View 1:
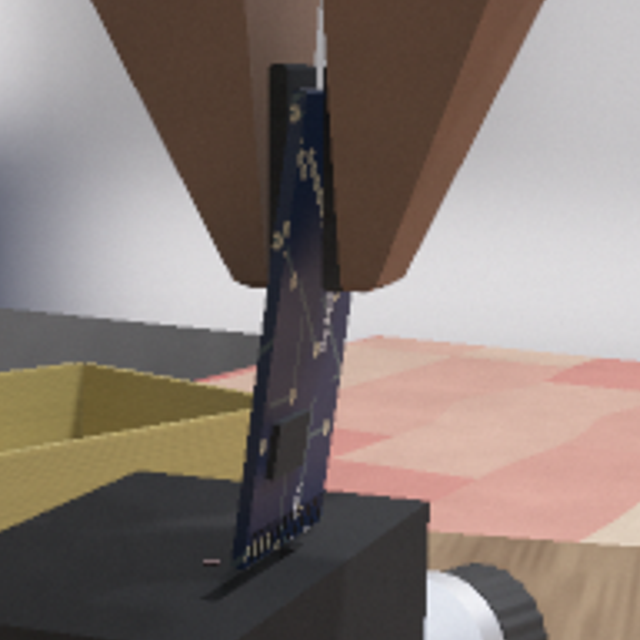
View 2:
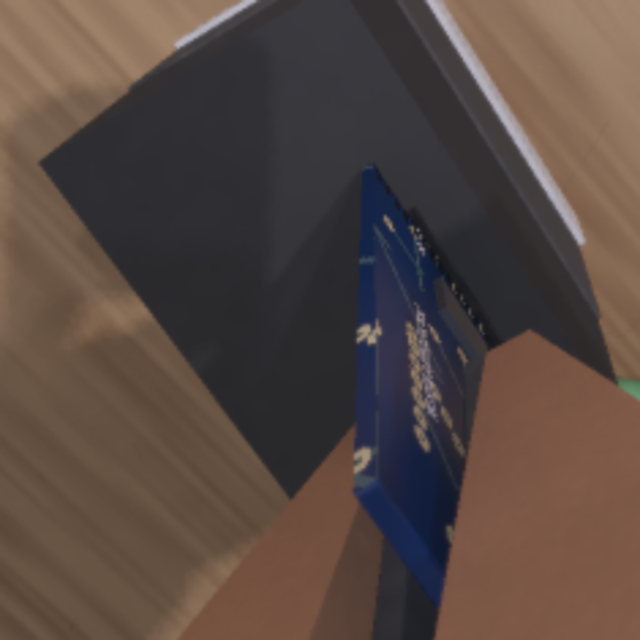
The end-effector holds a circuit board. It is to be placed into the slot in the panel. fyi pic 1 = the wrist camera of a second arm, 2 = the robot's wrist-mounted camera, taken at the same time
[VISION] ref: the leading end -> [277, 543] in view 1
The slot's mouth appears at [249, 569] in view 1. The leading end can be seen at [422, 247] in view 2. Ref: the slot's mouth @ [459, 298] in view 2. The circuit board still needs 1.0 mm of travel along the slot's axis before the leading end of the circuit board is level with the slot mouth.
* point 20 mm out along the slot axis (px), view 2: [461, 408]
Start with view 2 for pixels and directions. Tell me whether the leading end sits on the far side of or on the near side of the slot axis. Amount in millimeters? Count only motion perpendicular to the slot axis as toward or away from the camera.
near side, 7 mm
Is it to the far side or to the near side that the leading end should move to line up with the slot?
far side
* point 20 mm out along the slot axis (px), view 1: [252, 396]
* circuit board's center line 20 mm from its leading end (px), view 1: [299, 379]
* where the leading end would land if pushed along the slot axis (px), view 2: [423, 243]
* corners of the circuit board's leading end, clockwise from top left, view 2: [362, 168], [373, 161], [480, 323], [470, 330]
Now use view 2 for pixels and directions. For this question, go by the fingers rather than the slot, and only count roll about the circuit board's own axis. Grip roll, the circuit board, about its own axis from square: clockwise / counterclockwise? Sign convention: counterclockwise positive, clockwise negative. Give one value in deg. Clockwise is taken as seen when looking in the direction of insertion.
0
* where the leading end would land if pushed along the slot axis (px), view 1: [277, 551]
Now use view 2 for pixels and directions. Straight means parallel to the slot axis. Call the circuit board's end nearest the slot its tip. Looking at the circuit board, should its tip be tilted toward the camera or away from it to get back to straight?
toward
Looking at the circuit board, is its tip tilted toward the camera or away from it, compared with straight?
away
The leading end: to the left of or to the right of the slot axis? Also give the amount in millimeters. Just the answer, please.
left, 5 mm
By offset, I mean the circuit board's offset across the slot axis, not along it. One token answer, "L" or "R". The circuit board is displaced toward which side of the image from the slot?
L
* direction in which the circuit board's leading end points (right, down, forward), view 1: [-0.14, 0.97, 0.20]
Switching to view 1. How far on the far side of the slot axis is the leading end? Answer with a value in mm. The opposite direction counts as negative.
8
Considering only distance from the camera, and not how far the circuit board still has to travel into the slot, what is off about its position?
It is too far from the camera
